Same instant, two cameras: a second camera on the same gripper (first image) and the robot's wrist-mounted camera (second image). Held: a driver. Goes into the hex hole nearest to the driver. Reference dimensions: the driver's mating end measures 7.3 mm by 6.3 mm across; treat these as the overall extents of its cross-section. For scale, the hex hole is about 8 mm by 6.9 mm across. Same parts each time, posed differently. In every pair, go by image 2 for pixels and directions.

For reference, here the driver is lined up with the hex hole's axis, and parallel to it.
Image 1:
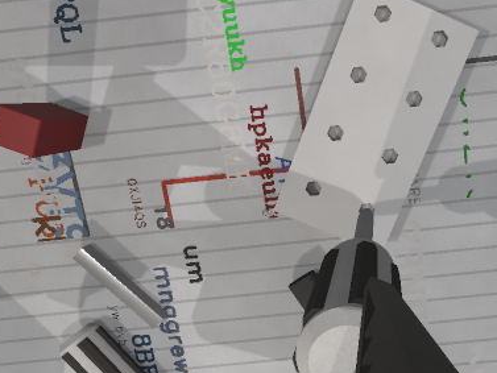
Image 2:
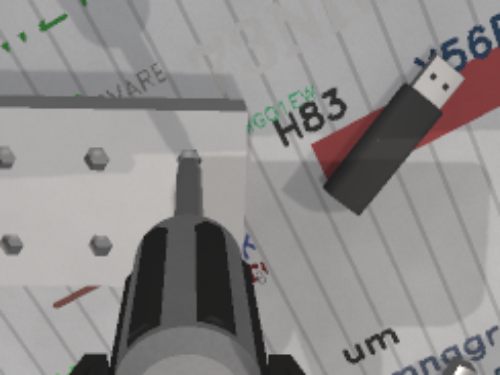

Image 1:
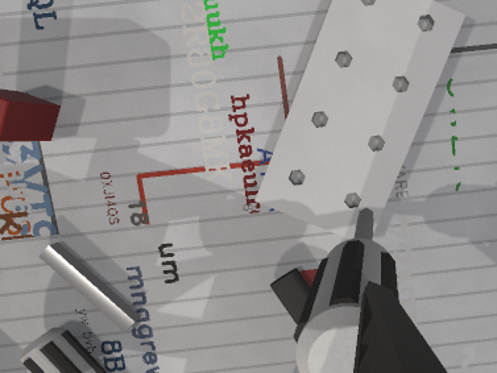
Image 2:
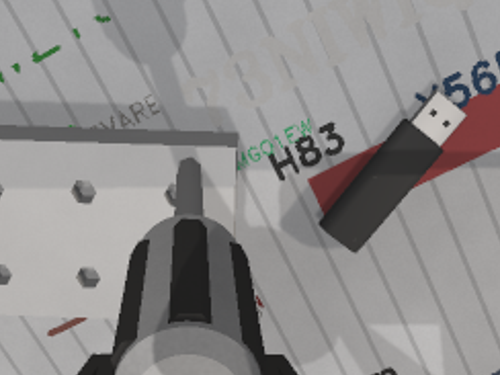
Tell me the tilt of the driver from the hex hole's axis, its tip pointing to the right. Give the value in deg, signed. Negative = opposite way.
-5
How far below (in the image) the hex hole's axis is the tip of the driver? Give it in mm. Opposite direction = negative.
-8
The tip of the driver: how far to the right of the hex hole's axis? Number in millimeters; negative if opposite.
4

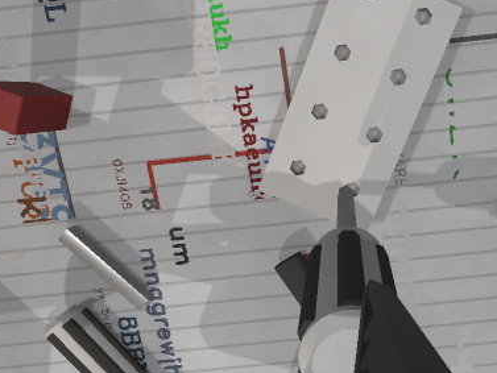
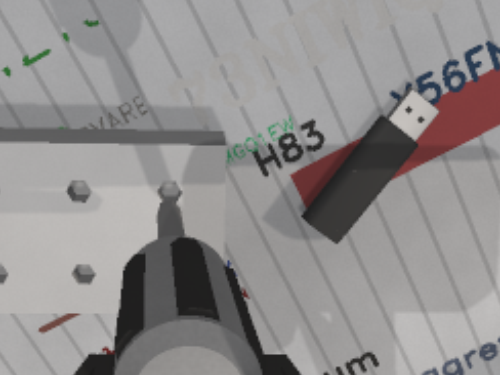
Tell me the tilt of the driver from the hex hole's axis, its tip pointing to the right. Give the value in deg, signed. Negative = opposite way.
-2
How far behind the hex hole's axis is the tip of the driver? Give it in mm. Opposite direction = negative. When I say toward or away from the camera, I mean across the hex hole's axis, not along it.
2
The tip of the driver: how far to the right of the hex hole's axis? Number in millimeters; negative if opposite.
0

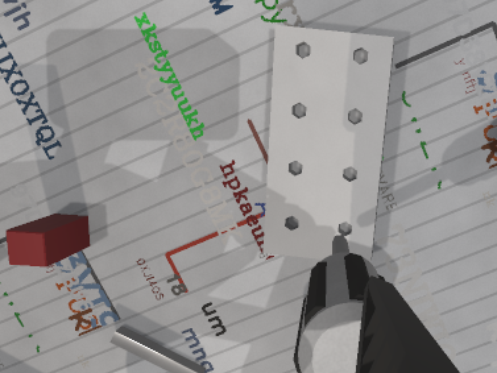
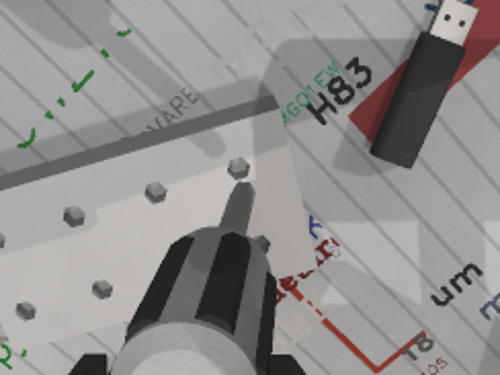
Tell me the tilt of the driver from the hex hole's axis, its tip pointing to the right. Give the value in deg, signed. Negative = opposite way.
6
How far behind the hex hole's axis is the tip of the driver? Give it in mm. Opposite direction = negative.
0
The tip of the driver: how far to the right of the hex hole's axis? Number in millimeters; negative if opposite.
0
